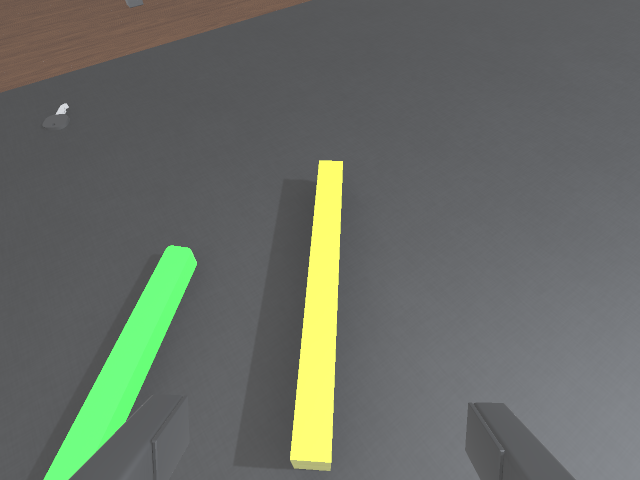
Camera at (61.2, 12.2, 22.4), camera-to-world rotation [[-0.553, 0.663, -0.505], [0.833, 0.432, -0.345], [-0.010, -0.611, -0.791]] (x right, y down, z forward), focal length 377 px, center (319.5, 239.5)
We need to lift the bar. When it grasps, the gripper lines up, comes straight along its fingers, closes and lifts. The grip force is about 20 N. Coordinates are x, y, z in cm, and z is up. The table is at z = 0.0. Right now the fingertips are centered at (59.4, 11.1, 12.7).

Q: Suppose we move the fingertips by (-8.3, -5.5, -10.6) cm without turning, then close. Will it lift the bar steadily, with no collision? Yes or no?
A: Yes

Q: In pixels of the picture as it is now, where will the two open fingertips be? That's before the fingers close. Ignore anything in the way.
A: (270, 287) and (376, 289)

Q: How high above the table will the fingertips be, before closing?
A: 2.0 cm
